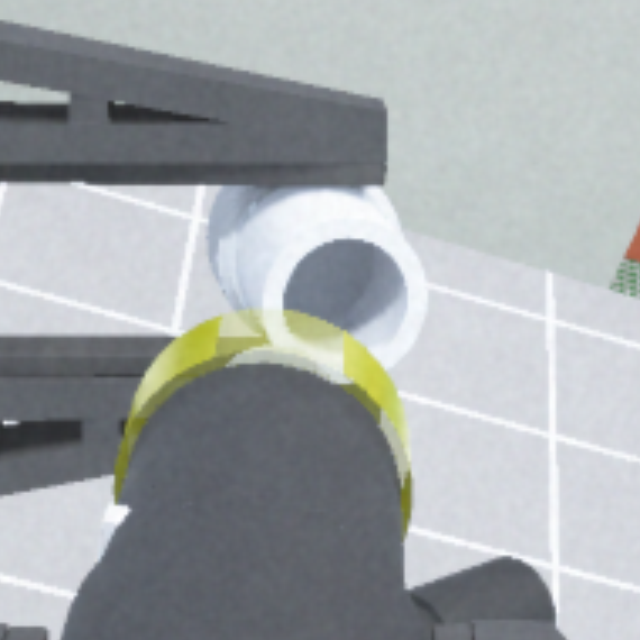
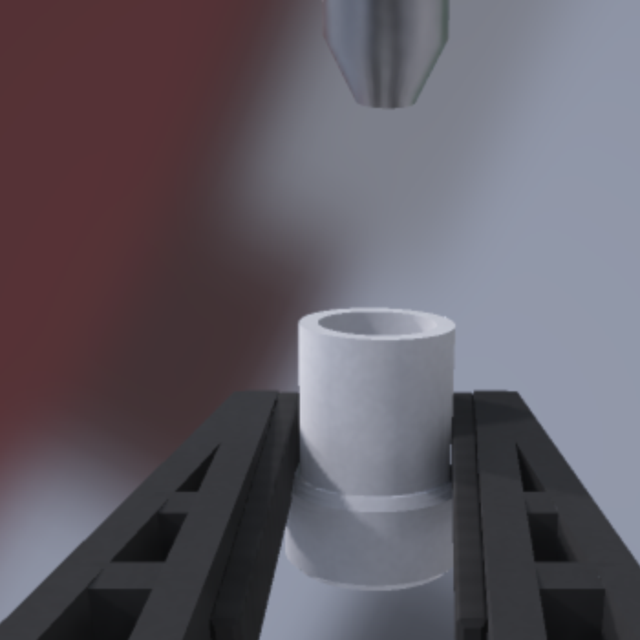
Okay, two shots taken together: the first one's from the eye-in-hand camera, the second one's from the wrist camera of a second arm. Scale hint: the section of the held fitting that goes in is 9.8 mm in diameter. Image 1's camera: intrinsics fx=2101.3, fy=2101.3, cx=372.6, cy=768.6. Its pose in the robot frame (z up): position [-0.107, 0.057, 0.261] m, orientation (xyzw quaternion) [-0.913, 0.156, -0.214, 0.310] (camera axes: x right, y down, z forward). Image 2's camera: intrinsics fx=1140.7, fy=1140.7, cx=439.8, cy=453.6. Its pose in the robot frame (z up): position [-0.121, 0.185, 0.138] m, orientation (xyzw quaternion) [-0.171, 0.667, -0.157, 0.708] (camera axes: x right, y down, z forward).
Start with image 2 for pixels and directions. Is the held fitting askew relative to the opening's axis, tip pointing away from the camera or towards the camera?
away
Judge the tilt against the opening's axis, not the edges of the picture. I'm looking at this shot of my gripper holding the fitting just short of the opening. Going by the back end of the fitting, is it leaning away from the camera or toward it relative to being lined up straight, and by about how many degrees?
Toward the camera, 12°
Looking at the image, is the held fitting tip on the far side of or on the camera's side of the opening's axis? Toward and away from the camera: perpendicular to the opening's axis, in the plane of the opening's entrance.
camera's side
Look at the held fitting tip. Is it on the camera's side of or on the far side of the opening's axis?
camera's side
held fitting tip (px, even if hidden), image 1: (274, 388)
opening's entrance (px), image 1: (345, 302)
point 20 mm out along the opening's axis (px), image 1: (397, 371)
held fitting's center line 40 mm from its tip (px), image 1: (253, 590)
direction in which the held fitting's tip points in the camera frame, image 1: [-0.01, -0.47, 0.88]
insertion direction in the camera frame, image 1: [-0.22, -0.47, 0.86]
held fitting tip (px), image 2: (385, 101)
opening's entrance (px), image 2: (377, 322)
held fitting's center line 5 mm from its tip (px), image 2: (385, 36)
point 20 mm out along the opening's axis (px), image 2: (381, 100)
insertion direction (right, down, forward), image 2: [-0.03, 0.95, 0.31]
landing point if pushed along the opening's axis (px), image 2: (381, 346)
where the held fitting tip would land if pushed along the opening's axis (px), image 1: (233, 315)
